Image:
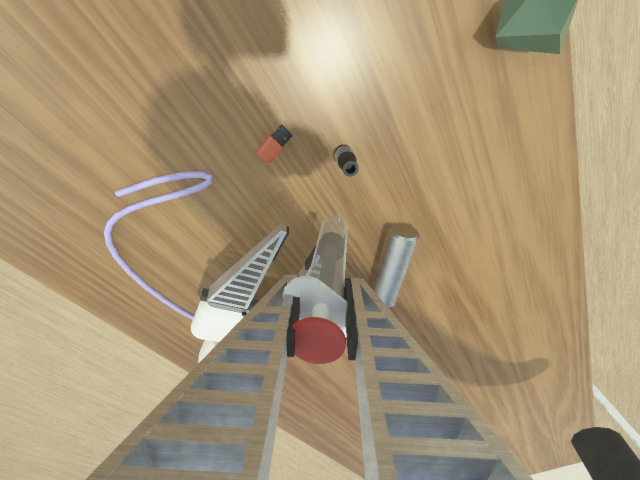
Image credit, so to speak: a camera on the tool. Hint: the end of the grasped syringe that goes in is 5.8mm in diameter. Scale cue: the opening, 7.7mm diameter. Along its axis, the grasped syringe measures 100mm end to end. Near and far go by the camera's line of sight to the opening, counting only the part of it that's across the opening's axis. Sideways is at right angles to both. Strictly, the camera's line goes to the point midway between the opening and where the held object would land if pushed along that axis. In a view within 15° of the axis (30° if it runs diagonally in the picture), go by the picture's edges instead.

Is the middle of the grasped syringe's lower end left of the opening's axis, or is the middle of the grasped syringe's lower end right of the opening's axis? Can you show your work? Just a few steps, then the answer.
Tip at (336,217), opening at (350,169)
Gap along the axis ≈ 58.7 mm
Pushed straight in, it lands at (326,180)
Its miss has a component of 26.4 px left
Scale that way ≈ 1.31 px/mm
Offset = 26.4 / 1.31 = 20.2 mm
Answer: left

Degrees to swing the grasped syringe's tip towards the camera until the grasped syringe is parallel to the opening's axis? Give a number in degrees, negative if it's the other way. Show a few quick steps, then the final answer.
Tip at (336,217)
50 mm back along its center line: (329,258)
If it were straight, that would be at (349,270)
The difference has a component of 15.6 px closer to the camera
At about 1.7 px/mm, that's 15.6 / 1.7 = 9.2 mm
Its rear end leans asin(9.2 / 50) = 11° that way, so its tip points farther from the camera
Answer: 11

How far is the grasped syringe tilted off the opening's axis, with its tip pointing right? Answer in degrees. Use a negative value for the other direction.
7

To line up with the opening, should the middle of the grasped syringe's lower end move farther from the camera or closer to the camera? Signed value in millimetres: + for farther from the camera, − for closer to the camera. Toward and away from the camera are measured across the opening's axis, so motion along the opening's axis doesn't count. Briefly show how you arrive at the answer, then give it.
Tip at (336,217), opening at (350,169)
Gap along the axis ≈ 58.7 mm
Pushed straight in, it lands at (326,180)
Its miss has a component of 2.0 px farther from the camera
Scale that way ≈ 1.22 px/mm
Offset = 2.0 / 1.22 = 1.6 mm
Answer: -1.6

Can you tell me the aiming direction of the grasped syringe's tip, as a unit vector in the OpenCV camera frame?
[0.12, -0.45, 0.89]

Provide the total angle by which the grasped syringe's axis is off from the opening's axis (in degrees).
13
